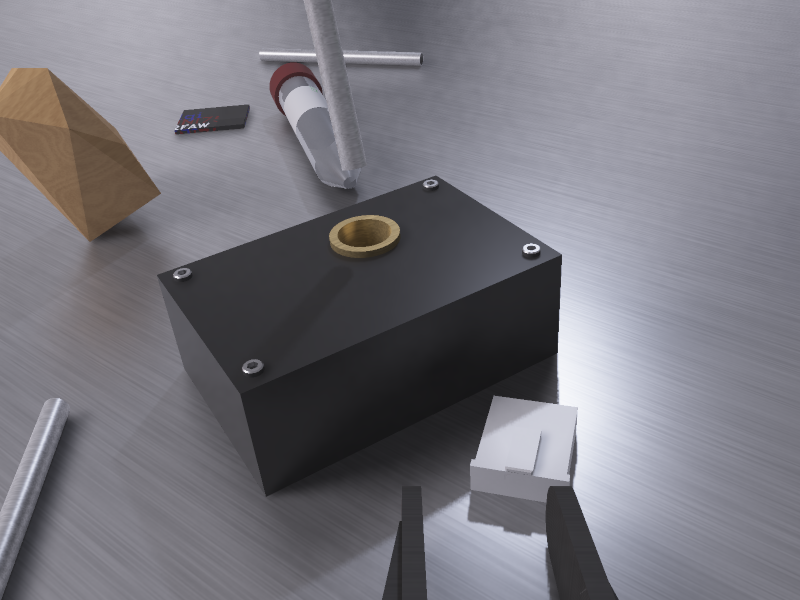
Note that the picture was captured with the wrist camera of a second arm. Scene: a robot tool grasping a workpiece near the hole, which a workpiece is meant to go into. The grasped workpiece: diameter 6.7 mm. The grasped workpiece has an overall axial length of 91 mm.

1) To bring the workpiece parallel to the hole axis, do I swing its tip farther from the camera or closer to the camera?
Farther
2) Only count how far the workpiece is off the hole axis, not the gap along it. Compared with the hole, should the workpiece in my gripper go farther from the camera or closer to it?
It should go closer to the camera.
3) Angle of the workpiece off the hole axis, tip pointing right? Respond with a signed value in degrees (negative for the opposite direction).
6
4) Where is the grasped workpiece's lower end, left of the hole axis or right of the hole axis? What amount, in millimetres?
0.6 mm left
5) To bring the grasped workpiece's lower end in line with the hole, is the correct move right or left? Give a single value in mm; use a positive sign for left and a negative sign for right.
-0.6
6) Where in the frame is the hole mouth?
[364, 232]
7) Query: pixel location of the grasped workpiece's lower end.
[354, 166]
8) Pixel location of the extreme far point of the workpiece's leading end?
[354, 164]
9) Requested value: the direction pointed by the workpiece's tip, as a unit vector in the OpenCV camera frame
[0.20, 0.92, 0.34]
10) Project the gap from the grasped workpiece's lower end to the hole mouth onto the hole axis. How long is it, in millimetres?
17.7 mm
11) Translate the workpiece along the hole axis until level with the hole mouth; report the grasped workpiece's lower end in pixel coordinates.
[361, 225]
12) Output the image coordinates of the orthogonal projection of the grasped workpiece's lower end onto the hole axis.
[357, 173]
